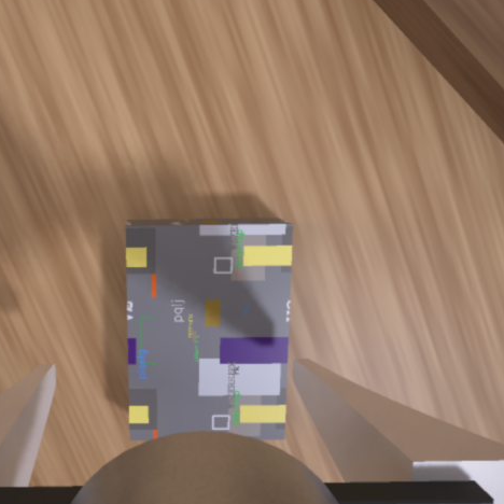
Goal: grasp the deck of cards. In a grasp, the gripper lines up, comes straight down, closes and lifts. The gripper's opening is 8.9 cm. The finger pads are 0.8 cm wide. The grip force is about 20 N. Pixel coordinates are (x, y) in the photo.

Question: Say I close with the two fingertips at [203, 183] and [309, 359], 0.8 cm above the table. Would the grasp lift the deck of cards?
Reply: No.
